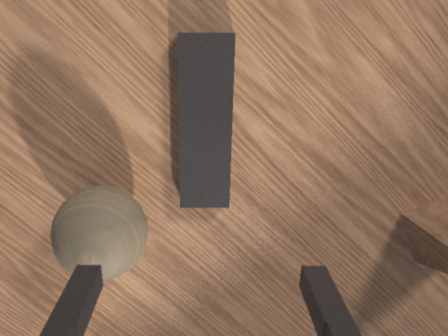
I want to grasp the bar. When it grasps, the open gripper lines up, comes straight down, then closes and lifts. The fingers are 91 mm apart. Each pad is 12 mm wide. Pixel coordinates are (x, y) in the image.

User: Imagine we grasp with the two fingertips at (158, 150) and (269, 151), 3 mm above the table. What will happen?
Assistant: It's held firmly, and lifts cleanly.
